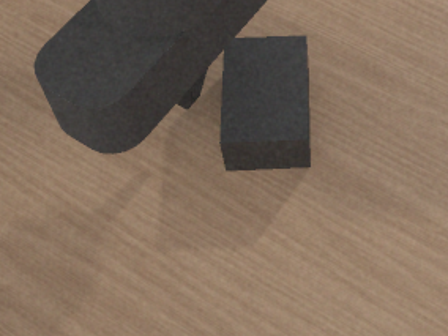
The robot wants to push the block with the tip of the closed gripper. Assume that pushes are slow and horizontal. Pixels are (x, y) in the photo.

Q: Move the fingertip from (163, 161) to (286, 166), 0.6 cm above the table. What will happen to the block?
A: It slides, and turns counterclockwise by about 50° (seen from above).
